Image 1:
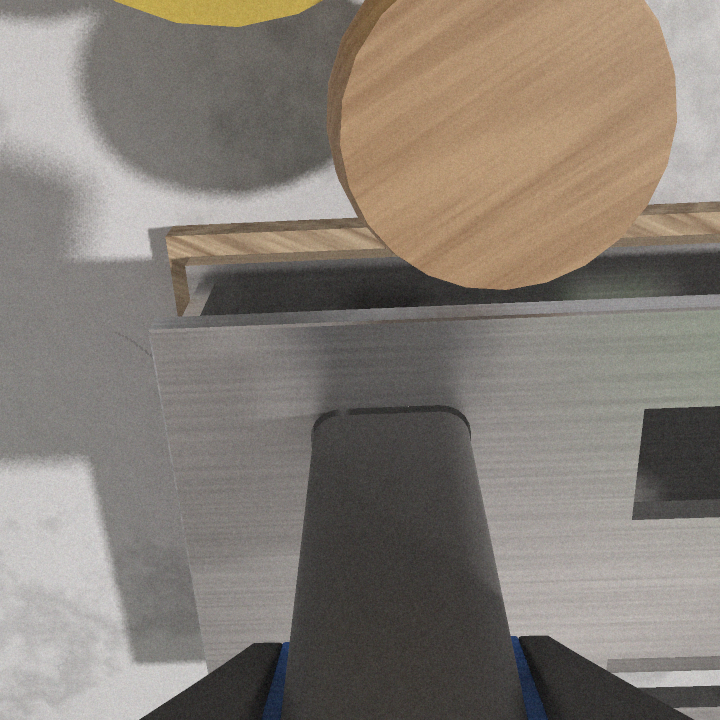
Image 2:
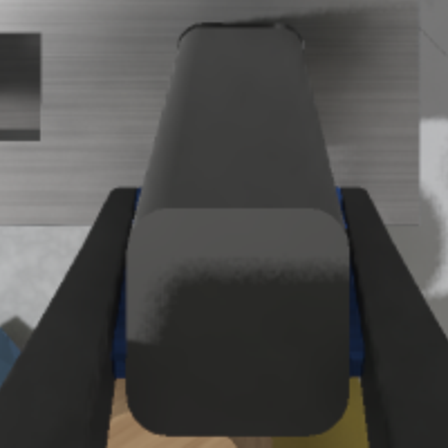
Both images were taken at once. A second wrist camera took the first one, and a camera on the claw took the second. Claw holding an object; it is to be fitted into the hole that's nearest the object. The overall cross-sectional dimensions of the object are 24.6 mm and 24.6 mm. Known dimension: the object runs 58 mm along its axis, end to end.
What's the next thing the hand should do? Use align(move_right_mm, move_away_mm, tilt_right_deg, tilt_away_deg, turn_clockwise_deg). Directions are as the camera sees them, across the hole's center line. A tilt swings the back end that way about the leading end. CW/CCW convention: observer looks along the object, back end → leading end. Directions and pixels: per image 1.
align(0.0, 0.0, 0, 0, 0)
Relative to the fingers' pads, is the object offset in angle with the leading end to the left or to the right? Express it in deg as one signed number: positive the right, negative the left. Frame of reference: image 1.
-0.2
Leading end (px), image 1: (392, 479)
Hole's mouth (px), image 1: (392, 475)
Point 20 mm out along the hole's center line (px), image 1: (395, 554)
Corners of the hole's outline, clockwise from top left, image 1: (308, 410), (471, 403), (469, 535), (319, 540)
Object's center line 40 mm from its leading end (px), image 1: (400, 672)
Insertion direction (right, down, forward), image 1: [0.01, -0.44, 0.90]
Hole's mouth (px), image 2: (240, 87)
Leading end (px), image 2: (240, 90)
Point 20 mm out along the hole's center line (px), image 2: (240, 138)
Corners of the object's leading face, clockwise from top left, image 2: (178, 27), (302, 27), (302, 154), (177, 154)
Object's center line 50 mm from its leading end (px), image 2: (238, 268)
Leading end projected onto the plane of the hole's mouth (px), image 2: (240, 87)
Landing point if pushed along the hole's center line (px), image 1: (392, 474)
